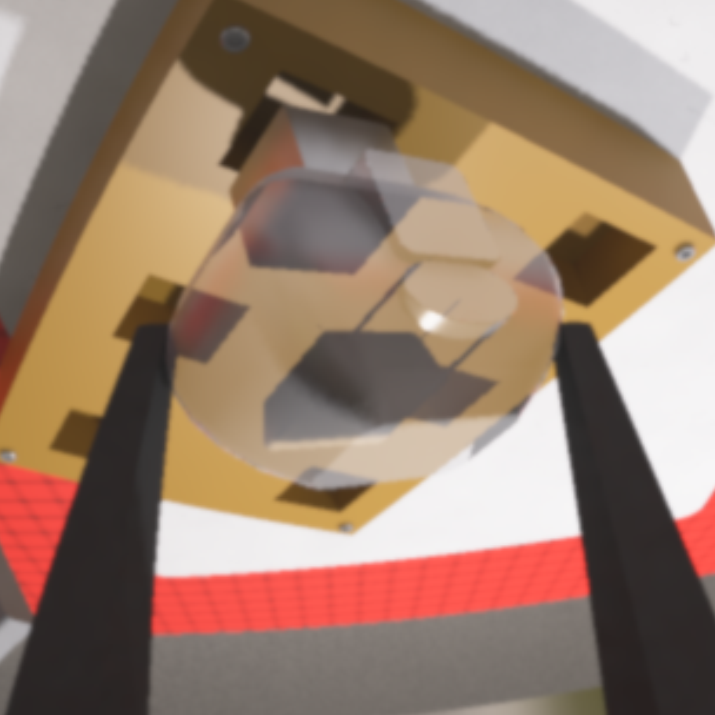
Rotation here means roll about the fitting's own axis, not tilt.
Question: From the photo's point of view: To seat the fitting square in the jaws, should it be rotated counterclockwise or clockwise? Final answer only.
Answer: Counterclockwise
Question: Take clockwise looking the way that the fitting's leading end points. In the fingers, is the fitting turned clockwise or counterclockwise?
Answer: Clockwise
